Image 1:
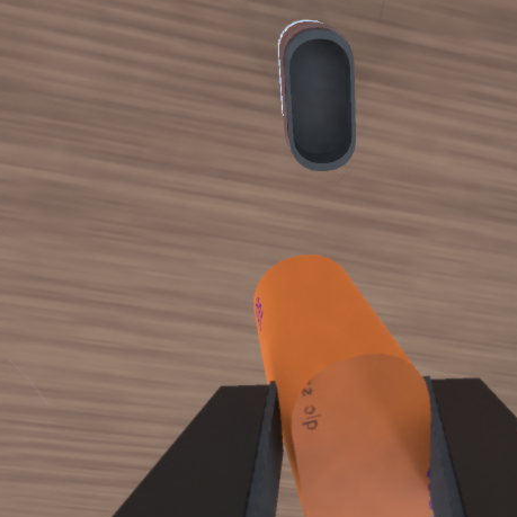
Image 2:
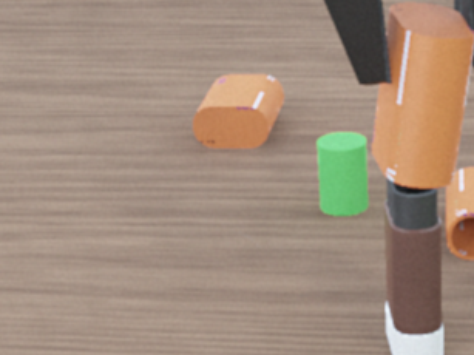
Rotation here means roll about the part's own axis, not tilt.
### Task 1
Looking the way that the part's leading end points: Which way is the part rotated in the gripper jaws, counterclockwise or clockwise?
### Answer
counterclockwise
